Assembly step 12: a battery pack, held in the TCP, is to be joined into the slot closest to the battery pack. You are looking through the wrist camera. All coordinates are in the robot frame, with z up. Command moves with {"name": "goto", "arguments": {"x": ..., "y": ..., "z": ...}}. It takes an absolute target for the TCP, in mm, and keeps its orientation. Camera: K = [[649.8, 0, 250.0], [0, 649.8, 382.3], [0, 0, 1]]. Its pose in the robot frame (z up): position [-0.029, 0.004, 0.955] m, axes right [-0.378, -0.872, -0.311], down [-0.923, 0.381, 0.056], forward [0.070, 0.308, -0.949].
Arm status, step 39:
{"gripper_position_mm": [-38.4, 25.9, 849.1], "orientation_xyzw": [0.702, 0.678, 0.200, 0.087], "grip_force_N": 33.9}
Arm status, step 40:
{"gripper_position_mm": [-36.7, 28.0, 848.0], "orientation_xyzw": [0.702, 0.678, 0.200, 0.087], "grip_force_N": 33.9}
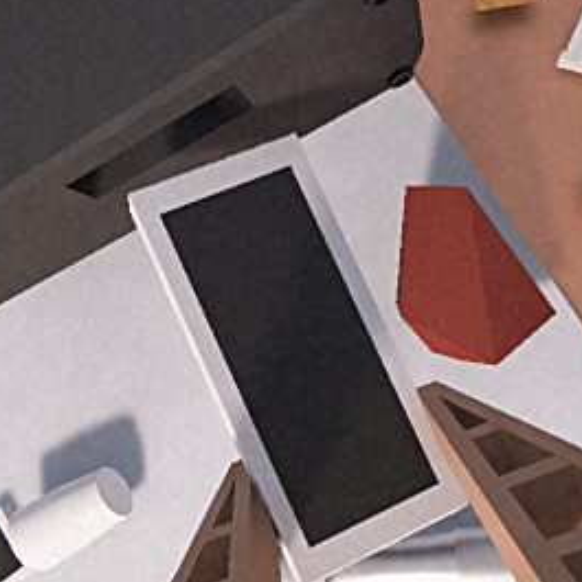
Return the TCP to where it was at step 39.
{"name": "goto", "arguments": {"x": -38.4, "y": 25.9, "z": 849.1}}

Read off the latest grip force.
33.9 N
